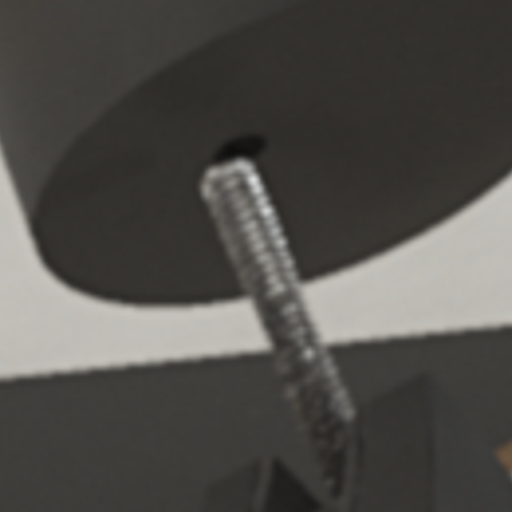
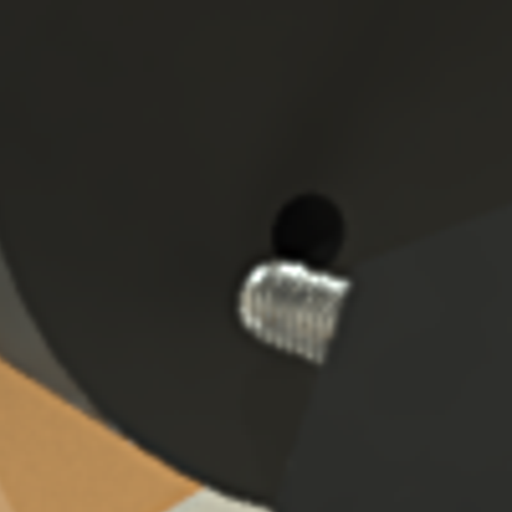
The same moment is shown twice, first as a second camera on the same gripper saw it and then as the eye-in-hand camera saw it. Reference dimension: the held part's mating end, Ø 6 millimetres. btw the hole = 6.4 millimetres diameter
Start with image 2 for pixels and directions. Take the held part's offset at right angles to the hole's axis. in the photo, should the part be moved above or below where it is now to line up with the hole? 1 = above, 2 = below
1
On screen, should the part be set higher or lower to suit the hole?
higher
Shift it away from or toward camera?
Away
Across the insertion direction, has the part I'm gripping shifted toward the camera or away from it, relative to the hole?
It has shifted toward the camera.
